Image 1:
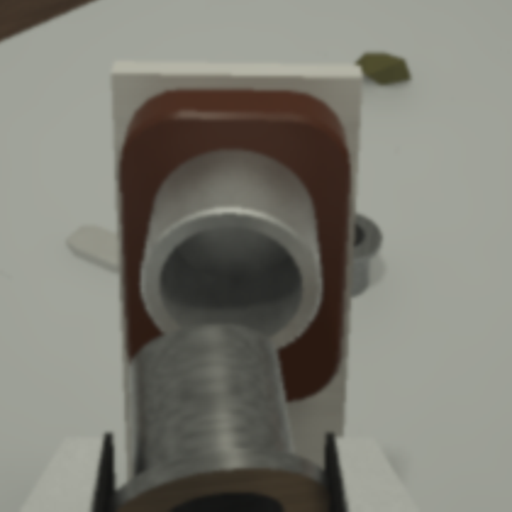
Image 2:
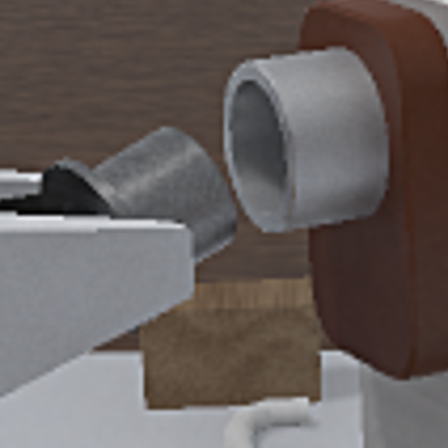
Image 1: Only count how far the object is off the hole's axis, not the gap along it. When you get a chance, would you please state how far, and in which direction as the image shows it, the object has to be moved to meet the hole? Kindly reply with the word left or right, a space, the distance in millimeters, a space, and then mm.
right 3 mm
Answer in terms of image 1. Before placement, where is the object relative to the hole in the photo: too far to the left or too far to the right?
It's too far to the left.
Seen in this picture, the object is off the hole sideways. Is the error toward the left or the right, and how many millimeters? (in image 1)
Toward the left, 3 mm
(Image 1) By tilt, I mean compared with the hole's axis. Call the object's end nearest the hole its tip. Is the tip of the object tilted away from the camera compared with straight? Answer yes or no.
no
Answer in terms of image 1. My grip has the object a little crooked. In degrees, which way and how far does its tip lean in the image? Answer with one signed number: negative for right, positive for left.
10°
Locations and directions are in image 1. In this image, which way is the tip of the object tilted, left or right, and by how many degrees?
Left, 10 degrees
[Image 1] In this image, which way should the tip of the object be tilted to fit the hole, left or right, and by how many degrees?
Right, 10 degrees
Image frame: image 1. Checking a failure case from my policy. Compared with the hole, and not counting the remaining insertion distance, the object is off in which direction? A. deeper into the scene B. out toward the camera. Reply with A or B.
A
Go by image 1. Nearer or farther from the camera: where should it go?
nearer
